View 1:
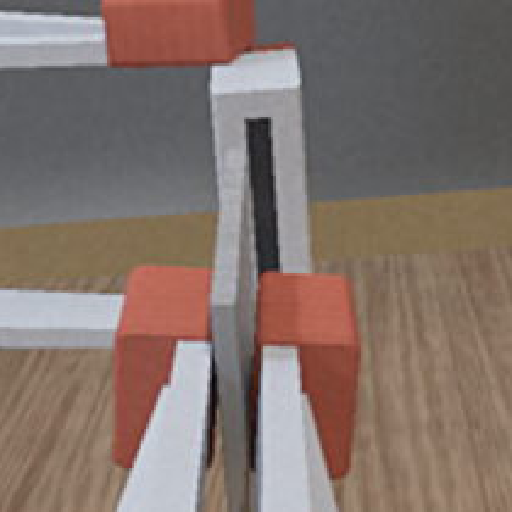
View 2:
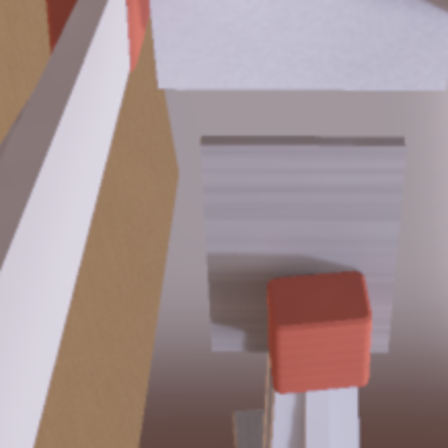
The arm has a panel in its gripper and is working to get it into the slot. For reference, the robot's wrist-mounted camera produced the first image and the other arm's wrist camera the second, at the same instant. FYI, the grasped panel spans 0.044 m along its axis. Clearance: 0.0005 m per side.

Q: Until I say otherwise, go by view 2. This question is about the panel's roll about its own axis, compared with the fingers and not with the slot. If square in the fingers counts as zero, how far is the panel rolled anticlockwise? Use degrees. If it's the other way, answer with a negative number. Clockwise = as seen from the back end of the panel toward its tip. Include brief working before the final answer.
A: Across its tip, its midline runs from (200, 140) to (406, 141)
Square in the fingers, that would run from (200, 148) to (405, 132)
So it's rolled about 6° anticlockwise
=> 6
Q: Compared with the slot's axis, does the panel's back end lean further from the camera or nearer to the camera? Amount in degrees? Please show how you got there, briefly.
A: Tip at (303, 140)
20 mm back along its center line: (301, 242)
If it were straight, that would be at (302, 240)
The difference has a component of 2.3 px nearer to the camera
At about 5.77 px/mm, that's 2.3 / 5.77 = 0.4 mm
Its back end leans asin(0.4 / 20) = 1° that way, so its tip points further from the camera
=> 1 degree nearer
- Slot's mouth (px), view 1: (265, 231)
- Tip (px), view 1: (244, 263)
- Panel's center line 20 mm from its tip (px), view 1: (240, 334)
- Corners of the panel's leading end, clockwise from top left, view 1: (226, 149), (245, 147), (259, 370), (242, 371)
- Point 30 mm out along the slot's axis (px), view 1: (269, 327)
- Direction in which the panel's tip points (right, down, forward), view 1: [0.04, -0.43, 0.90]
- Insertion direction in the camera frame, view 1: [0.02, -0.42, 0.91]
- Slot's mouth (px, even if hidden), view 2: (302, 63)
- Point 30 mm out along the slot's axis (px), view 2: (301, 220)
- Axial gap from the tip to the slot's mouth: 11.2 mm
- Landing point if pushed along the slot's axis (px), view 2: (303, 77)
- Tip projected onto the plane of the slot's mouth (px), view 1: (244, 231)
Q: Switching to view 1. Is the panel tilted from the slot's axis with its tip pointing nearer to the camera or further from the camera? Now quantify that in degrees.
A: 1 degree nearer
